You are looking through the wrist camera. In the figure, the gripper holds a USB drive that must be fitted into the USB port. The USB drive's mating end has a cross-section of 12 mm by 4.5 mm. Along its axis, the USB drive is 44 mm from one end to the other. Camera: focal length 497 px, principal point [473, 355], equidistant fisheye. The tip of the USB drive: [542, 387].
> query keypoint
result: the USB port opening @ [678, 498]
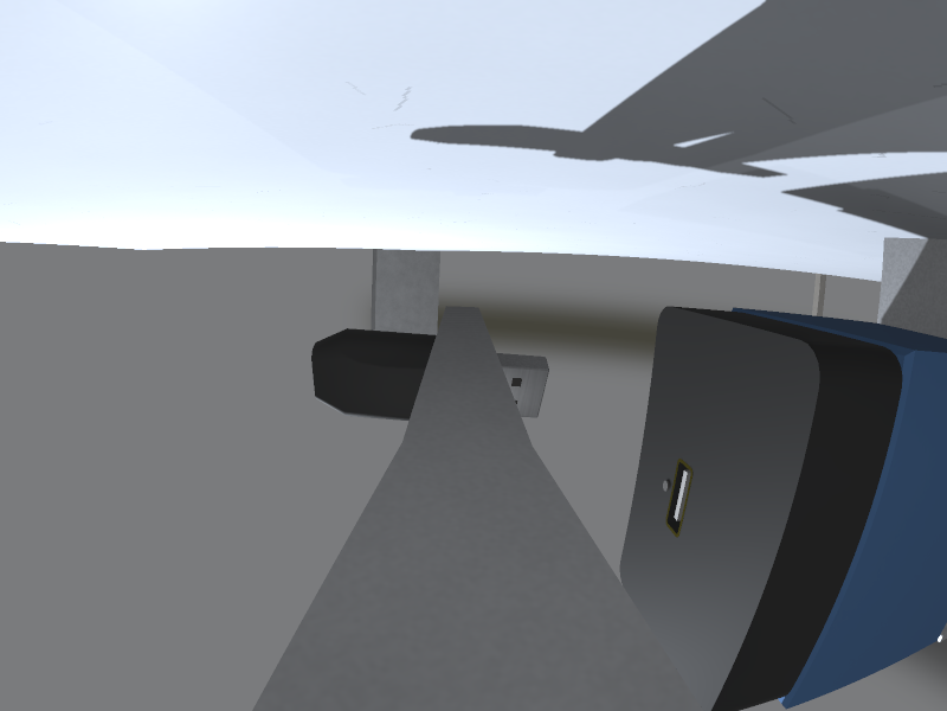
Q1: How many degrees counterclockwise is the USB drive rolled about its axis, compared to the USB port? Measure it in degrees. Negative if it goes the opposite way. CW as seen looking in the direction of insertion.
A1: -23
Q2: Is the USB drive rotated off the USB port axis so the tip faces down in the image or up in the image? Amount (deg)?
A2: down, 2 degrees
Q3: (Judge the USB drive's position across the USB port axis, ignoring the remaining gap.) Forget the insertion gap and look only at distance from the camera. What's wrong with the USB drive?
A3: Too far from the camera.
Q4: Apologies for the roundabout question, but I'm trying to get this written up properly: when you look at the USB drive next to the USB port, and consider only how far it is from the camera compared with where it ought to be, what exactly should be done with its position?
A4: Move it closer to the camera
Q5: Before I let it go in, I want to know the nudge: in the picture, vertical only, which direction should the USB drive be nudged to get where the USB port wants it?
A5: Down
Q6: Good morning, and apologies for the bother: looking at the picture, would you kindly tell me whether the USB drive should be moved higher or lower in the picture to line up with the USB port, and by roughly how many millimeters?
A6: Lower, by 20.7 mm
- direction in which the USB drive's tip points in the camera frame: [0.99, 0.08, 0.08]
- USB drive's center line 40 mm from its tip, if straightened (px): [336, 380]
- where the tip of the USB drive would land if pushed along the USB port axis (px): [646, 390]
